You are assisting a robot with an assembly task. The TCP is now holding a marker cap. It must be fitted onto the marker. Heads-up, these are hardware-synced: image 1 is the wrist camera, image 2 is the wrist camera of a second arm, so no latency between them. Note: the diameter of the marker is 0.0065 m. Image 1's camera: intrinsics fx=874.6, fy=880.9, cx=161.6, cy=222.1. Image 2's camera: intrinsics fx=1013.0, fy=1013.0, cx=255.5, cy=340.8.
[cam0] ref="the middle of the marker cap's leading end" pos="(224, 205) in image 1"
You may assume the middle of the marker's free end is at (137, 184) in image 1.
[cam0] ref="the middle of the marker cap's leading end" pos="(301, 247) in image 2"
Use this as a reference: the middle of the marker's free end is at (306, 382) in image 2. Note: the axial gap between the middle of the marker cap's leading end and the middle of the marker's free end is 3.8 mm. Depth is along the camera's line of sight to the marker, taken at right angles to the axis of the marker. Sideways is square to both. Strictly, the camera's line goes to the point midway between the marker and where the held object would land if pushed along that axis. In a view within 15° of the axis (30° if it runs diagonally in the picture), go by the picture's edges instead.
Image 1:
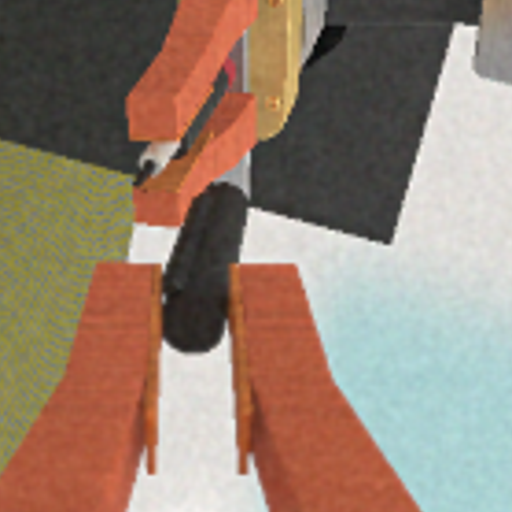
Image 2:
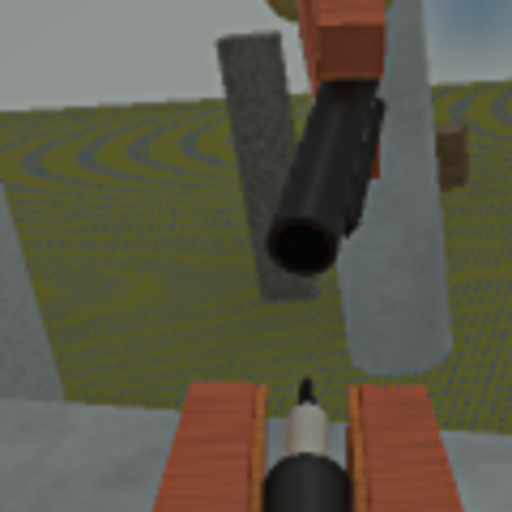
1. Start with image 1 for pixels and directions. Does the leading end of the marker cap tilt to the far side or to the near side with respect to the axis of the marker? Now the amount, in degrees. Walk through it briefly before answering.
Leading end at (224, 205)
50 mm back along its center line: (197, 303)
If it were straight, that would be at (158, 340)
The difference has a component of 47.0 px to the near side
At about 4.59 px/mm, that's 47.0 / 4.59 = 10.2 mm
Its back end leans asin(10.2 / 50) = 12° that way, so its leading end points to the far side
So: far side, 12 degrees
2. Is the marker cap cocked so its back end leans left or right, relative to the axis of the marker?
right
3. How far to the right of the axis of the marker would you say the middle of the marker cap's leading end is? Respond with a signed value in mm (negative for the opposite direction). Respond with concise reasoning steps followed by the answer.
Leading end at (224, 205), marker at (137, 184)
Gap along the axis ≈ 3.8 mm
Pushed straight on, it lands at (228, 197)
Its miss has a component of 85.2 px right
Scale that way ≈ 4.4 px/mm
Offset = 85.2 / 4.4 = 19.4 mm
So: 19.4
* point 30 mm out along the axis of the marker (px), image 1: (91, 250)
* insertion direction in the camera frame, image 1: [0.29, -0.48, 0.83]
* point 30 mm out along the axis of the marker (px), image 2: (306, 291)
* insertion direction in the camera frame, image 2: [-0.04, 0.52, -0.86]
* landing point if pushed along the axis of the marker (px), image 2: (301, 258)
